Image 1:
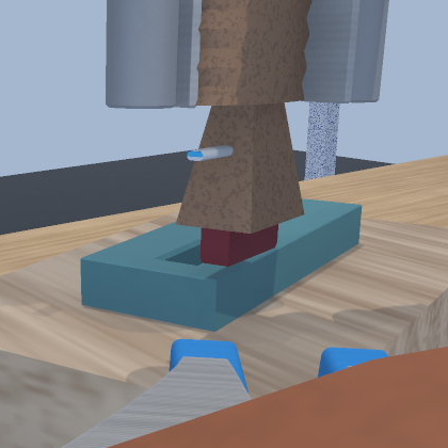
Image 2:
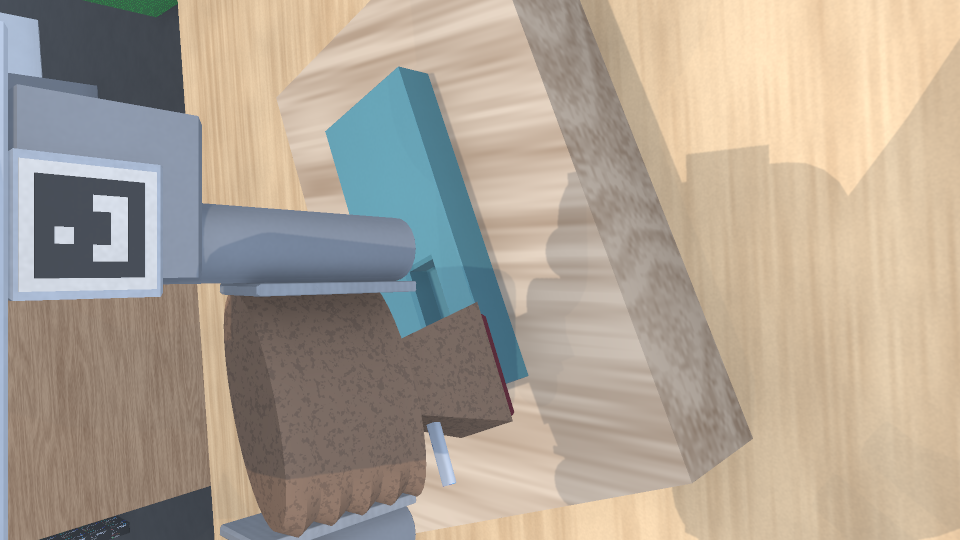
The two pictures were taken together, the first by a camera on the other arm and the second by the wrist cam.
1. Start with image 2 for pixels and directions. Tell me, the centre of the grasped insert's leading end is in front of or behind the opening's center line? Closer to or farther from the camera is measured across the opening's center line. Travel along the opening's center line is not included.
In front
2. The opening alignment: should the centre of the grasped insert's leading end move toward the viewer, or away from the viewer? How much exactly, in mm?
19.5 mm away
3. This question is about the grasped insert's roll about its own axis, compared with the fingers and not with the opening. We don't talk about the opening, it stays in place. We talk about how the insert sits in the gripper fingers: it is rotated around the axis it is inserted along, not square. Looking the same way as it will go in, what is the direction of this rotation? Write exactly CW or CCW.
CCW
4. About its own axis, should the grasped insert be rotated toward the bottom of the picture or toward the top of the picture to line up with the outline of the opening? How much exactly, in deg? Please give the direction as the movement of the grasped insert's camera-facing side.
1° down
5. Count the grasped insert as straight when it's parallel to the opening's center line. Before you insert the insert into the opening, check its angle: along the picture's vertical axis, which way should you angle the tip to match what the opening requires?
Up
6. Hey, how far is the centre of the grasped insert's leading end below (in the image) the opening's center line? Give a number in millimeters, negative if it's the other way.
+14.7
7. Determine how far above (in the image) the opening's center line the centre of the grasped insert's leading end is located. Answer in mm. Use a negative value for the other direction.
-14.7
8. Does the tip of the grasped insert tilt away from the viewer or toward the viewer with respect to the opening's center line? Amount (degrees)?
1° toward
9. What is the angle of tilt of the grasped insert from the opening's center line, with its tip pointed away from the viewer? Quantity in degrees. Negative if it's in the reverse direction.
-1
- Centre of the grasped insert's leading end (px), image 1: (240, 254)
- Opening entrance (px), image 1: (206, 247)
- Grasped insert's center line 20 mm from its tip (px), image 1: (245, 154)
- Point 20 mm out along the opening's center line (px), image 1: (208, 160)
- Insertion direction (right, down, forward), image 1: [0.03, 0.94, 0.34]
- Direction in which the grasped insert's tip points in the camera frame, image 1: [0.00, 0.96, 0.29]
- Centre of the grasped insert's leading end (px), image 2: (491, 367)
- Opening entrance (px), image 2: (433, 314)
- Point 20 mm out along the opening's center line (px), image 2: (371, 324)
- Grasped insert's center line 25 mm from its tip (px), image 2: (407, 380)
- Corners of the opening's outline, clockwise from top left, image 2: (406, 272), (429, 259), (461, 360), (436, 370)
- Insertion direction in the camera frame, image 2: [0.65, -0.05, 0.76]
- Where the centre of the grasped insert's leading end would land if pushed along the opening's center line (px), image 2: (504, 363)
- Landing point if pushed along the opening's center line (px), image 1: (239, 277)
